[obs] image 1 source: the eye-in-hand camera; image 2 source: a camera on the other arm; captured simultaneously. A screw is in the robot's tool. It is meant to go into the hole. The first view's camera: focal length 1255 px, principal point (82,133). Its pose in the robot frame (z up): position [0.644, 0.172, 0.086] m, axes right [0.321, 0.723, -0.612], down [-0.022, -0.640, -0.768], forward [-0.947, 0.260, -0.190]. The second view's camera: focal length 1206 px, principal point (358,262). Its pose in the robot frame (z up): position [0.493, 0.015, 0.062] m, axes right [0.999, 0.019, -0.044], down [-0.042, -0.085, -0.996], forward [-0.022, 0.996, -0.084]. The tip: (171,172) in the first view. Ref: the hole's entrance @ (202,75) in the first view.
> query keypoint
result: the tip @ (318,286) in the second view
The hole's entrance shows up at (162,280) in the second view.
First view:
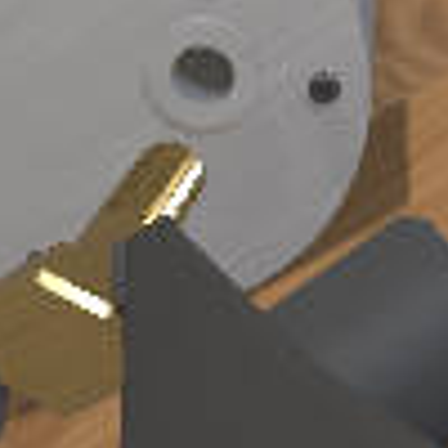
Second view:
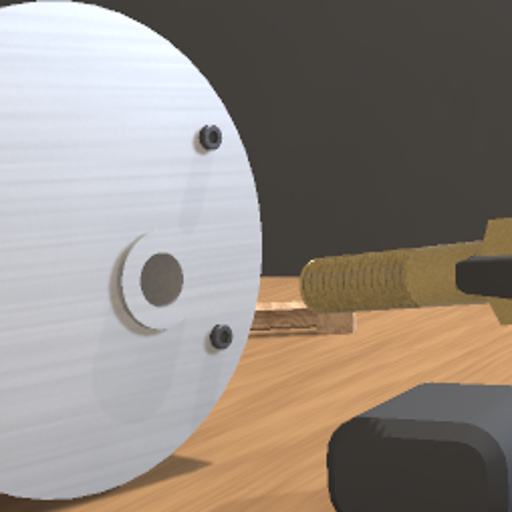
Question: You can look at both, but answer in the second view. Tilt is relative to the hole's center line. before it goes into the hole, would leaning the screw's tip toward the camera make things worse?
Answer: no

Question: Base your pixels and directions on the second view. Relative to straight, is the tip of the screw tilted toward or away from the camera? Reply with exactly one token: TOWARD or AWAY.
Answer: AWAY

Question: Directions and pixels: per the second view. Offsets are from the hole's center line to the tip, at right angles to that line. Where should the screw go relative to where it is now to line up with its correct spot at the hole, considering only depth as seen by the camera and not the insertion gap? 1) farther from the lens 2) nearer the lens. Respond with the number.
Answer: 2

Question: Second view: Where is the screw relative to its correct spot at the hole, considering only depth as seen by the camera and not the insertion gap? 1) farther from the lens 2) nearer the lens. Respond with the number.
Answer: 1
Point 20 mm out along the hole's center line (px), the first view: (184,121)
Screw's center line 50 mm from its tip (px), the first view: (50,348)
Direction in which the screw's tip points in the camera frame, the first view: [0.32, -0.34, 0.88]
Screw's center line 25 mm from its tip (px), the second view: (425,277)
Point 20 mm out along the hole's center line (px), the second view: (231,283)
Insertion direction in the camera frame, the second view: [-0.75, -0.02, 0.66]
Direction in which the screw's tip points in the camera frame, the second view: [-0.71, 0.07, 0.70]
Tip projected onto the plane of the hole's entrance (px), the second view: (168,278)
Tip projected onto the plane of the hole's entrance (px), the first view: (209,70)

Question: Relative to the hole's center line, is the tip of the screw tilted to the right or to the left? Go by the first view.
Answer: Right

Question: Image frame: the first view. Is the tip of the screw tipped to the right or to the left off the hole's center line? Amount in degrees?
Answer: Right, 6.2°

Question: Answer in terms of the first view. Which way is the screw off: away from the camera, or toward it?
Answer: toward
